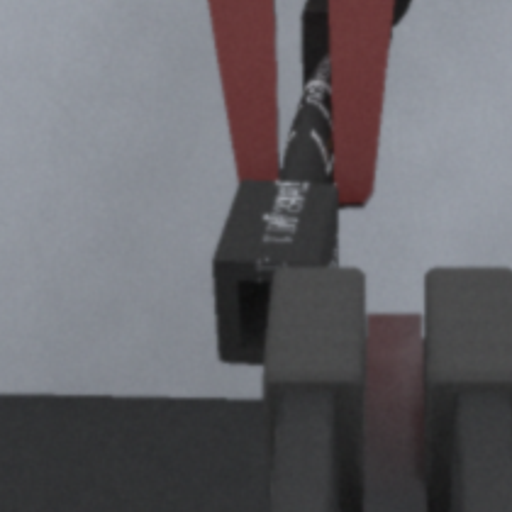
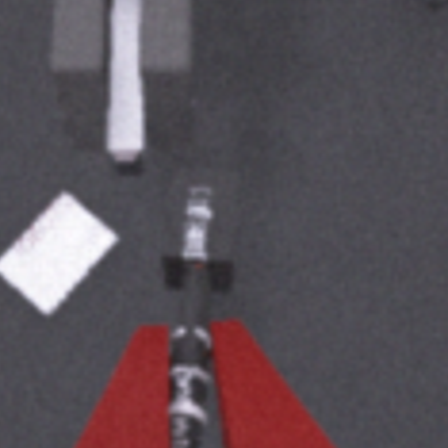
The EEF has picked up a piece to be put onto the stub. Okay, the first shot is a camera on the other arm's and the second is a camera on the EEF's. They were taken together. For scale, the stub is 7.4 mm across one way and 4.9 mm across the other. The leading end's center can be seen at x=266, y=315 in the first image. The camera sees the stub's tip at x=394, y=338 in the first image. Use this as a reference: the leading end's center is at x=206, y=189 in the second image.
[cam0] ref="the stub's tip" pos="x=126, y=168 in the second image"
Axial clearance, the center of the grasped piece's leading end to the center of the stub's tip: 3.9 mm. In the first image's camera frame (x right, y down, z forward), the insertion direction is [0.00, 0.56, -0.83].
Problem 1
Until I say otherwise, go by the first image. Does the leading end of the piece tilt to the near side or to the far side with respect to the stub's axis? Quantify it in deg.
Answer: far side, 1 degree

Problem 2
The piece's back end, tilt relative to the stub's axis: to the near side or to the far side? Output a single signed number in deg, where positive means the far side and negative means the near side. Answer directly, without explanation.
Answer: -1

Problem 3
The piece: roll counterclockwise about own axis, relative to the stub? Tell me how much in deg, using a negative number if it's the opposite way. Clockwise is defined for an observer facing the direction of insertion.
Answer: 0

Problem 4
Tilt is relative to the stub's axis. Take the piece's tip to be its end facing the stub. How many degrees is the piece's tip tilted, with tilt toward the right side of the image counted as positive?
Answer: -6°

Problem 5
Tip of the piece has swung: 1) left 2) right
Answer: 1

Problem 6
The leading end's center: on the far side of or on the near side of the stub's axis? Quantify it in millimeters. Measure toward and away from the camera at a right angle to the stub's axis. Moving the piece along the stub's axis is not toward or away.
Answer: far side, 1.0 mm

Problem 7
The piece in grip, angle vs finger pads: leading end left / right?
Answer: left

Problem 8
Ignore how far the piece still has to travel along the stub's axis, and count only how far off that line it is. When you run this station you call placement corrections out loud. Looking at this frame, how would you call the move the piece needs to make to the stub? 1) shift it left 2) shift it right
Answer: 2

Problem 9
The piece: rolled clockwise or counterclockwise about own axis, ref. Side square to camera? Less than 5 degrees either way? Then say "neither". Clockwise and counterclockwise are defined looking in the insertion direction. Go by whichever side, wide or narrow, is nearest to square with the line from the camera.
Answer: clockwise
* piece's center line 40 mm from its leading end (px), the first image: x=324, y=114
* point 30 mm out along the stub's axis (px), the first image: x=394, y=175
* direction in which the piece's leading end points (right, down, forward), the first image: [-0.10, 0.56, -0.82]
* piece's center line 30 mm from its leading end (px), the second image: x=188, y=382
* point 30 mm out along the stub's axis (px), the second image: x=121, y=357
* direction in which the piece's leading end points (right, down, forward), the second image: [0.06, -0.88, 0.46]
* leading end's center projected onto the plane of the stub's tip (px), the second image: x=205, y=167
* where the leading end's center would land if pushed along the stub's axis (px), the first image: x=263, y=339
